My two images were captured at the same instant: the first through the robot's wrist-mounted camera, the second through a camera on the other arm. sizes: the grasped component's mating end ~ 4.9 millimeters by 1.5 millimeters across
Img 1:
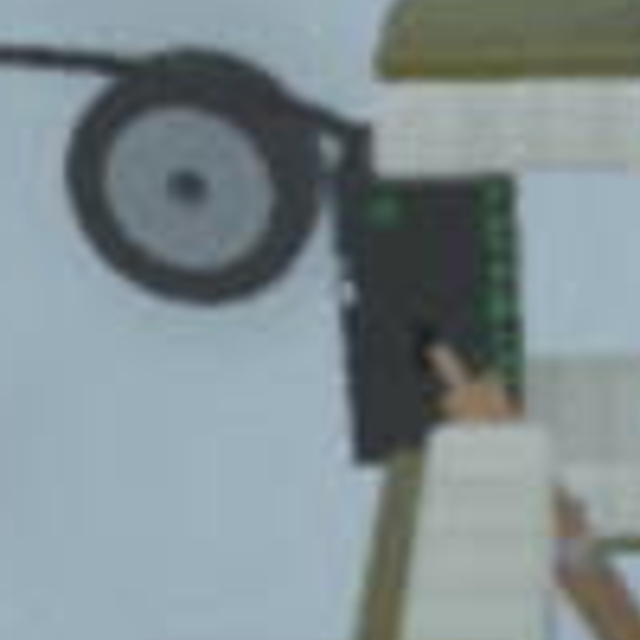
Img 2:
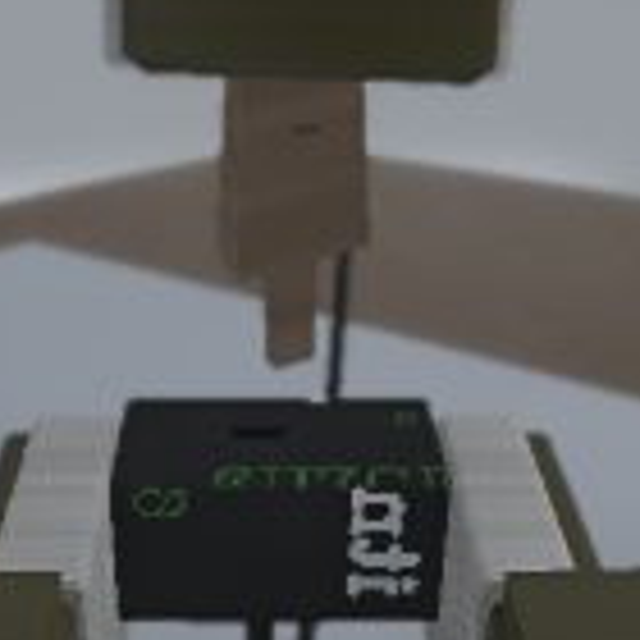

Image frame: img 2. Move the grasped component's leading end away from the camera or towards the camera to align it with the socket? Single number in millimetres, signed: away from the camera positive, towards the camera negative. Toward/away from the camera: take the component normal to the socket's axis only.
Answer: 3

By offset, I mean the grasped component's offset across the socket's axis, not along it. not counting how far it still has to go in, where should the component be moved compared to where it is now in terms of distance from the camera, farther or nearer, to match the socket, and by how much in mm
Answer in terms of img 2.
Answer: farther, 3 mm

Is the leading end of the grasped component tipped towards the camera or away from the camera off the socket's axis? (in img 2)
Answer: Away

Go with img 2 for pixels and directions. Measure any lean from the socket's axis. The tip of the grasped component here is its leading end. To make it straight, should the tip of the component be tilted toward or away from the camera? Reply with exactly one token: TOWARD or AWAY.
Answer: TOWARD

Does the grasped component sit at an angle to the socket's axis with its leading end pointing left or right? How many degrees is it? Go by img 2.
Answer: Right, 1 deg

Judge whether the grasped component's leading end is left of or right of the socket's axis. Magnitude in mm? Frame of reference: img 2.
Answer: Right, 3 mm

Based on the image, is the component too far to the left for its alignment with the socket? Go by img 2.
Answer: No

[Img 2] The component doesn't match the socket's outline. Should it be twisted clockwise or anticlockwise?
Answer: clockwise

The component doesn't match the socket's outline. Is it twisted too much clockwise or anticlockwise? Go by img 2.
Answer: anticlockwise

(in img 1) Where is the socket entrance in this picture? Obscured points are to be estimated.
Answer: (426, 348)

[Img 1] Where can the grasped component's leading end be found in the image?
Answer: (447, 365)

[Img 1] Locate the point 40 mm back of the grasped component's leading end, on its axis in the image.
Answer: (613, 615)

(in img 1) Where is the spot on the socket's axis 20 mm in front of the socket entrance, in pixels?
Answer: (409, 456)

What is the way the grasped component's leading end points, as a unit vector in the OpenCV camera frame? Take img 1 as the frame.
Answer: [-0.35, -0.44, 0.83]

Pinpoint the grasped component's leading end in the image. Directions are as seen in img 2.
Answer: (292, 359)

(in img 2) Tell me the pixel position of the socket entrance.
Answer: (258, 433)

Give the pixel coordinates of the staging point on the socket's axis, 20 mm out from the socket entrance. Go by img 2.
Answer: (259, 237)

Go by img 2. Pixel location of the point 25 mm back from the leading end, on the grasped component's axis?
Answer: (293, 136)

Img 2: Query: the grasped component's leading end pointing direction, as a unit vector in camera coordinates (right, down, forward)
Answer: [0.02, 0.68, 0.74]

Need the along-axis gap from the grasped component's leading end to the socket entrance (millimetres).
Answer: 9 mm

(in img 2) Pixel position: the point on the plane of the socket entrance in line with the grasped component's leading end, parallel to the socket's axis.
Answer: (291, 447)

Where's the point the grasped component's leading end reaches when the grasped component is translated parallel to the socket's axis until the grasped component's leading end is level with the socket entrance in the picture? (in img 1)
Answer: (453, 319)

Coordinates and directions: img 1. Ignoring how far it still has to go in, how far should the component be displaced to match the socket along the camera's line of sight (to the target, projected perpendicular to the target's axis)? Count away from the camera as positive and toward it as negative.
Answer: +3 mm

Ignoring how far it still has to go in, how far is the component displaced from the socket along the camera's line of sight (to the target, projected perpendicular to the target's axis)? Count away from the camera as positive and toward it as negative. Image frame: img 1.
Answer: -3 mm
